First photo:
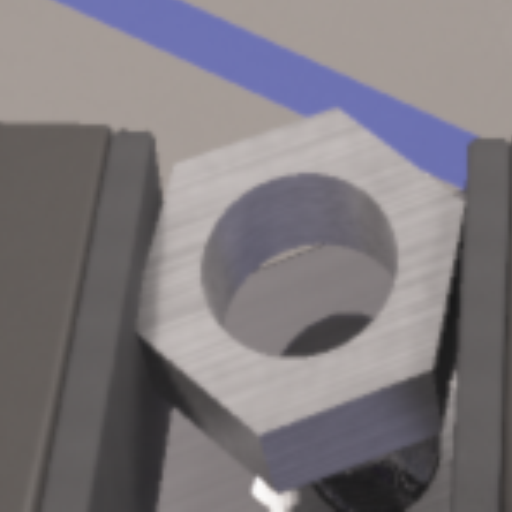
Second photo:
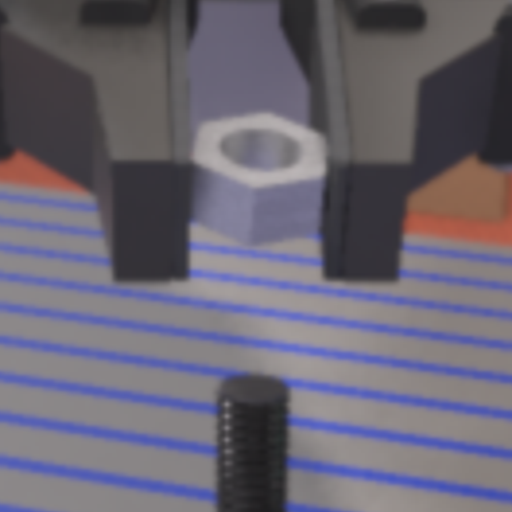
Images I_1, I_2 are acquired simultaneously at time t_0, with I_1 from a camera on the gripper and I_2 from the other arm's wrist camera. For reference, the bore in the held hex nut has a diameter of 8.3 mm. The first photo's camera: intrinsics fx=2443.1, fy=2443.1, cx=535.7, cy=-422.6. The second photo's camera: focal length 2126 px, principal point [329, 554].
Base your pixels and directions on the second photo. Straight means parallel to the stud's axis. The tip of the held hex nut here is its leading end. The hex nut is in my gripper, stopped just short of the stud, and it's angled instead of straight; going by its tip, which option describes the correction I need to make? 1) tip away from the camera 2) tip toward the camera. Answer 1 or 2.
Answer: 2
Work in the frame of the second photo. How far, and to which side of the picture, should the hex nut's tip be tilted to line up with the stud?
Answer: 3° to the right
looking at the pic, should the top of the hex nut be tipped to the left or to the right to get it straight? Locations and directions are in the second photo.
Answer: left
